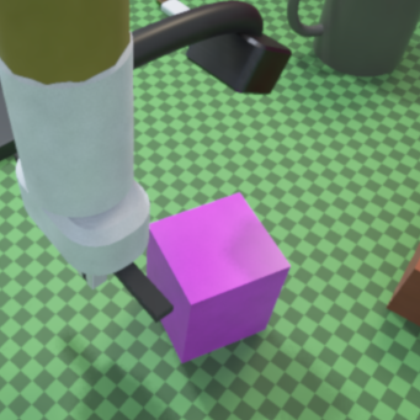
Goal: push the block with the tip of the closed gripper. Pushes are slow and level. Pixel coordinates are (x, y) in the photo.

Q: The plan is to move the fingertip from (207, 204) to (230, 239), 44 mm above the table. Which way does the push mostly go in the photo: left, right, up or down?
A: down

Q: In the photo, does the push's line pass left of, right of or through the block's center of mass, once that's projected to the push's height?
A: Right of it

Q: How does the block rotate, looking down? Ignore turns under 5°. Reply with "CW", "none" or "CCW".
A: CW
